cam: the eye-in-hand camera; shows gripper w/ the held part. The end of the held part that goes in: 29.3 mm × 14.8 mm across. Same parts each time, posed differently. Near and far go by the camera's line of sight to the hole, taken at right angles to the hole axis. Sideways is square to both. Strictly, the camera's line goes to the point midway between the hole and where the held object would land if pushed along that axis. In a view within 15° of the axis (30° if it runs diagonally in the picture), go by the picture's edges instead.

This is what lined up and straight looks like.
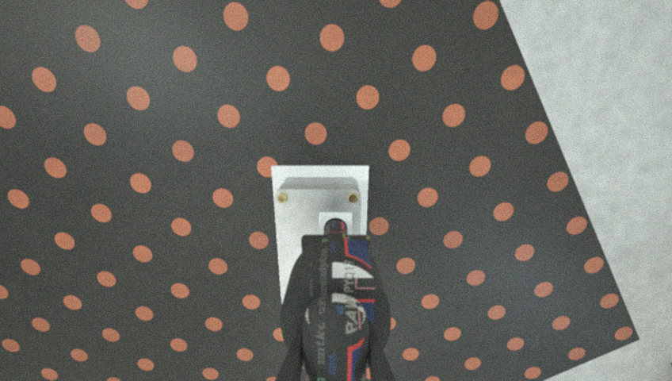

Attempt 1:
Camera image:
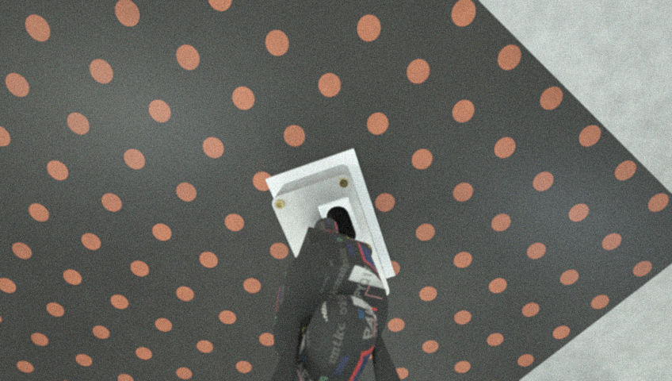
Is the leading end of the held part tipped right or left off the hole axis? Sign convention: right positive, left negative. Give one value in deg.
-5.9
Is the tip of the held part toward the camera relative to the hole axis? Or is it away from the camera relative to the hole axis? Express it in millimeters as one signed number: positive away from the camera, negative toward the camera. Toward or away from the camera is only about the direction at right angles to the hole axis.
4
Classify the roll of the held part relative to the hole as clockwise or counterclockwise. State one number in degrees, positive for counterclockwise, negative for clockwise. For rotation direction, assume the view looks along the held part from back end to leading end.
-39.6
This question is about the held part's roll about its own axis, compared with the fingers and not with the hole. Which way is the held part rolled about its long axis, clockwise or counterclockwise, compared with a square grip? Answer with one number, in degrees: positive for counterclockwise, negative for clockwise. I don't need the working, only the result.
-20.5
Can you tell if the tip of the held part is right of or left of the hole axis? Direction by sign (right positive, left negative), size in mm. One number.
-13
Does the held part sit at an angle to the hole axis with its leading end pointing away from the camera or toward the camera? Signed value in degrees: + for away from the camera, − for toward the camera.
-1.5
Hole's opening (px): (341, 226)
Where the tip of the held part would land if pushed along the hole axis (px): (322, 231)

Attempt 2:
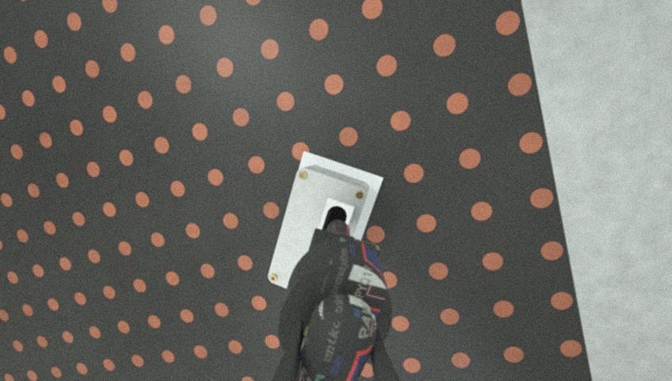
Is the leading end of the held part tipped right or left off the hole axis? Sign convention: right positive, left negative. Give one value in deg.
-12.4
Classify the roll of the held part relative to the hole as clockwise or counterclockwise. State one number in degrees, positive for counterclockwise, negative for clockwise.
0.1
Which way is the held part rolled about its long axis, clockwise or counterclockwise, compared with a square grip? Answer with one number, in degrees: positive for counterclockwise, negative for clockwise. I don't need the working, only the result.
-16.8
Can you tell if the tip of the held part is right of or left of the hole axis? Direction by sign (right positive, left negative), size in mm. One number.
5
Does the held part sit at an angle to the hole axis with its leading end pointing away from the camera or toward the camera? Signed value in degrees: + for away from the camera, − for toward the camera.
-2.3
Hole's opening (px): (333, 224)
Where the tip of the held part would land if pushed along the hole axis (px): (340, 226)

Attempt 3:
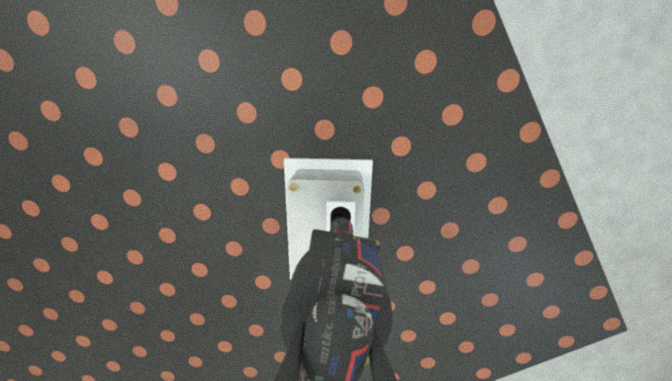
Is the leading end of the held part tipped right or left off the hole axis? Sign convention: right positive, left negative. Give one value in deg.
0.0
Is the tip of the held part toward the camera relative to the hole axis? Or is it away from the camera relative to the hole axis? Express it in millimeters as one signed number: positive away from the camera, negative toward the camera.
-2
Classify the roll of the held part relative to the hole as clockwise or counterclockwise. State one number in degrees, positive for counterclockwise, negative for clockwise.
-9.3
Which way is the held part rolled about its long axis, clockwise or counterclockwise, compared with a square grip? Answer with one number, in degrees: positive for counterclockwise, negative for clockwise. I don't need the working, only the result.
-10.0
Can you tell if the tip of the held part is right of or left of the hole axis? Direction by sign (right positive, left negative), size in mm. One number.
0
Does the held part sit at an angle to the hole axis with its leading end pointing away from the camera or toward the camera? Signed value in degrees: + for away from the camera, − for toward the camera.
0.0
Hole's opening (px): (340, 225)
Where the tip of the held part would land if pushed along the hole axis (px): (340, 222)

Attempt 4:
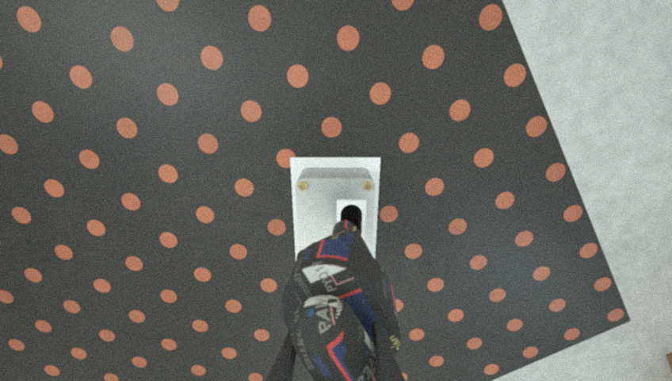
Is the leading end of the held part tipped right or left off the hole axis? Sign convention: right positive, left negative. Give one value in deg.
5.8
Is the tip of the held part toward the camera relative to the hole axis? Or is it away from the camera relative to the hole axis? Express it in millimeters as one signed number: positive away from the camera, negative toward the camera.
2
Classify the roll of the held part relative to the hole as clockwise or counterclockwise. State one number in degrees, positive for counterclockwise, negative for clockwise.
28.6
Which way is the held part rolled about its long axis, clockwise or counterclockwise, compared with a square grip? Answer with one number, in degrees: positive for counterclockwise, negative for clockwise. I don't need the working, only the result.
28.6
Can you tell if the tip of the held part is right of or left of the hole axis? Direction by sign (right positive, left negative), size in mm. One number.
-2
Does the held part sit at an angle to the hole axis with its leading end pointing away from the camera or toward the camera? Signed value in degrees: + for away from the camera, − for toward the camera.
1.2
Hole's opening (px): (351, 223)
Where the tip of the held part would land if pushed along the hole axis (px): (348, 226)

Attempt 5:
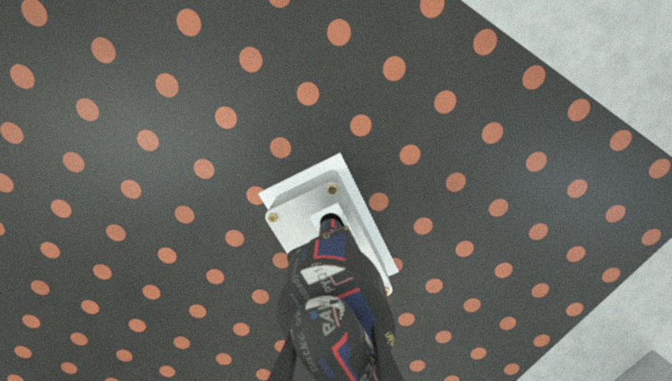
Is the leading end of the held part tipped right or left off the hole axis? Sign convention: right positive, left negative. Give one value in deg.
0.0
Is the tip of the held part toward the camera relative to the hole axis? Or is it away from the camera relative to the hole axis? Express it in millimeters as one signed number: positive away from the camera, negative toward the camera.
0
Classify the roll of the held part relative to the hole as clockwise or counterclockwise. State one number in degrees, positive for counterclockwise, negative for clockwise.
0.0
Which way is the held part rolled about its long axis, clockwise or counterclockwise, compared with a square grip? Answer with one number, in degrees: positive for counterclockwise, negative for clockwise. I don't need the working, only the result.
26.3
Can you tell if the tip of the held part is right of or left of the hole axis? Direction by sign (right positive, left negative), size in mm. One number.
0
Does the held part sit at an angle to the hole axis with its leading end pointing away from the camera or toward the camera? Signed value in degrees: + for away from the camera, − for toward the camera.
0.0
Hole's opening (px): (335, 231)
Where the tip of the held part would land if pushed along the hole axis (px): (335, 231)

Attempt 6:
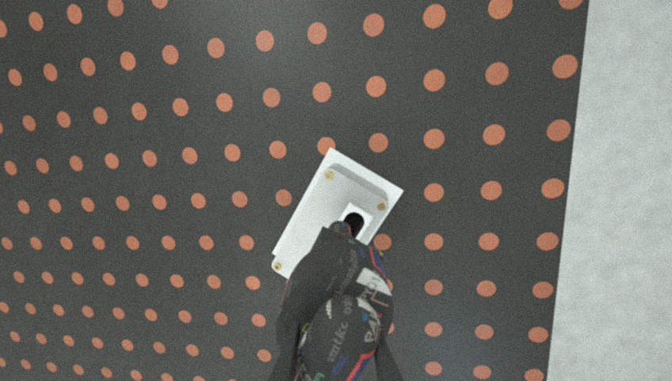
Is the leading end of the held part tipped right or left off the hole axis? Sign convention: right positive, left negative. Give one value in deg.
-10.4
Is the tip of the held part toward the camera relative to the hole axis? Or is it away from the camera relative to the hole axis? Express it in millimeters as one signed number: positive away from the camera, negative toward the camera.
-1
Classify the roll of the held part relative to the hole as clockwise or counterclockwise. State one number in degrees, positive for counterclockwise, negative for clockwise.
3.7
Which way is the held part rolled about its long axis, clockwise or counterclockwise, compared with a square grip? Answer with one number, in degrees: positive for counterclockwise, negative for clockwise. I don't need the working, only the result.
-25.4
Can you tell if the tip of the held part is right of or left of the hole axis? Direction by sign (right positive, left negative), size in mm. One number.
-8
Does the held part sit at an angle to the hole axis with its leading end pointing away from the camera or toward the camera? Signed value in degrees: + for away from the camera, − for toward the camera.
-1.6
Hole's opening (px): (349, 229)
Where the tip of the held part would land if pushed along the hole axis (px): (340, 224)

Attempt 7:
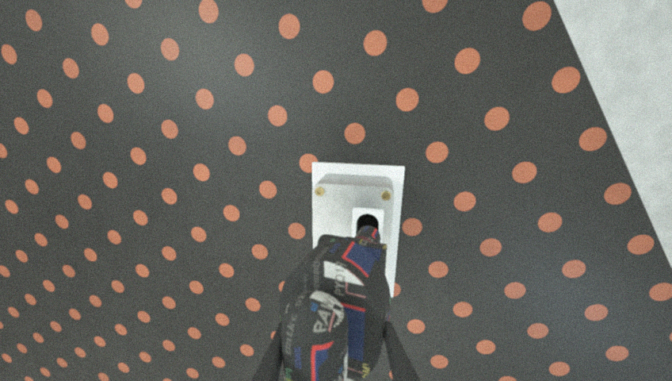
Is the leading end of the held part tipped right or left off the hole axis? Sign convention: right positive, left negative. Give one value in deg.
10.7
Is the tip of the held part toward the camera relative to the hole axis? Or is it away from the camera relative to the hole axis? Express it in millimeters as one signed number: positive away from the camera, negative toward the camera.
2
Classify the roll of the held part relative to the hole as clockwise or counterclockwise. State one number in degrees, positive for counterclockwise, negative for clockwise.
0.6
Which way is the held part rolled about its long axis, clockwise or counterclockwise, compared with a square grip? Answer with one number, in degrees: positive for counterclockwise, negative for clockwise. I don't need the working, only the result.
-0.3
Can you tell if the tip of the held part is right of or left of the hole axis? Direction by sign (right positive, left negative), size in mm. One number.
2
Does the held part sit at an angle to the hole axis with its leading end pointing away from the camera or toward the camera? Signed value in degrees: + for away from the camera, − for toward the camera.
0.3
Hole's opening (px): (367, 233)
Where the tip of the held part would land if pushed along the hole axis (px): (370, 236)
